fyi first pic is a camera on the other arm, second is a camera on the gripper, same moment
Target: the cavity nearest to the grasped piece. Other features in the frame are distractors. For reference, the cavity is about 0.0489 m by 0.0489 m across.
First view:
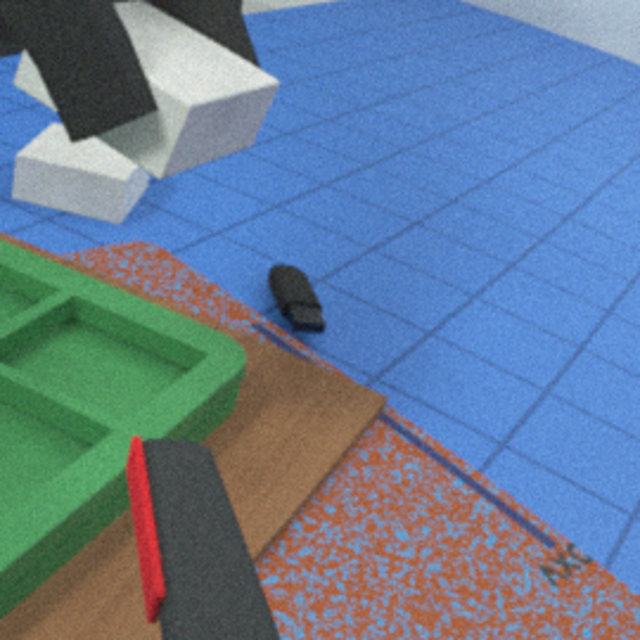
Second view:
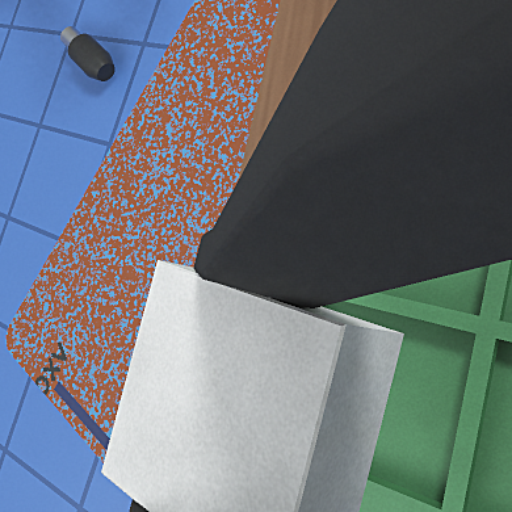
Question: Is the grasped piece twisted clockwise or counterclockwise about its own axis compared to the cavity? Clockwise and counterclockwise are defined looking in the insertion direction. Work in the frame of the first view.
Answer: clockwise

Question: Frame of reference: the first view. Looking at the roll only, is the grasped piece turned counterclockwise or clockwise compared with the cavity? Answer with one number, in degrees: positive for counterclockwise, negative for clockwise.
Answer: -3.1

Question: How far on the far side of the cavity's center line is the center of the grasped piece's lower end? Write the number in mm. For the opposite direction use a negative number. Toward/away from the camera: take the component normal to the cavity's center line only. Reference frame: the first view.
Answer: +1.0

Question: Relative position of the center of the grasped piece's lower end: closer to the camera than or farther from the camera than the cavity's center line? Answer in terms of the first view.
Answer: farther

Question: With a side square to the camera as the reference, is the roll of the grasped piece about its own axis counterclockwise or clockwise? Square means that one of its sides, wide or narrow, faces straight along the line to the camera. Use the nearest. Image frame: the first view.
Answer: clockwise

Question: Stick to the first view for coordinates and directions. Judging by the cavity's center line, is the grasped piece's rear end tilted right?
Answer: yes

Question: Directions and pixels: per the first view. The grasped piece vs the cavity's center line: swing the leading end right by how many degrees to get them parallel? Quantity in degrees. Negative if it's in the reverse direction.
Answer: +12.0

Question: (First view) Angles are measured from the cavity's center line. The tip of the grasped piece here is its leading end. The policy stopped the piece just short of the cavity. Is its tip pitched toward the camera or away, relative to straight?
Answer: Its tip is pitched away from the camera.
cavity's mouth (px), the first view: [97, 352]
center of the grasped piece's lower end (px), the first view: [136, 116]
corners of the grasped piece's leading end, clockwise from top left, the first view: [15, 85], [117, 64], [248, 146], [158, 179]
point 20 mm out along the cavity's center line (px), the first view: [107, 291]
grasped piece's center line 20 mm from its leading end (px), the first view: [162, 48]
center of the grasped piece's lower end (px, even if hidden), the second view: [271, 409]
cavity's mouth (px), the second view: [370, 392]
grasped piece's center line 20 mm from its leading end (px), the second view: [206, 409]
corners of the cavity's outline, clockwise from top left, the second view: [311, 293], [476, 333], [441, 509], [278, 443]
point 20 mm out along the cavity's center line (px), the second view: [349, 394]
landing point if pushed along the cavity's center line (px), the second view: [369, 395]
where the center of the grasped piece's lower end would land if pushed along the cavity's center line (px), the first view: [99, 351]

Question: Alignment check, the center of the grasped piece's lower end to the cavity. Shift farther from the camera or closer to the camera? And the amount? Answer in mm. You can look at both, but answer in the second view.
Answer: closer, 0.5 mm
